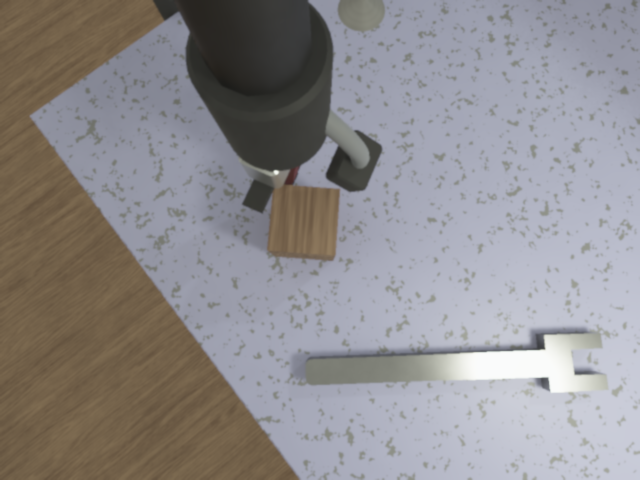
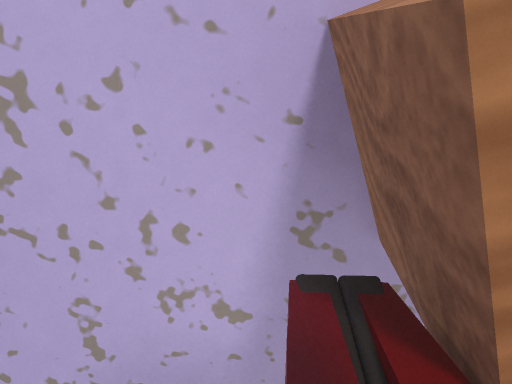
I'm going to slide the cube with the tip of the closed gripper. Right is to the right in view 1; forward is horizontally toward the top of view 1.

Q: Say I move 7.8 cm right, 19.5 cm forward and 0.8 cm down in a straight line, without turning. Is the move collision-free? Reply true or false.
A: true
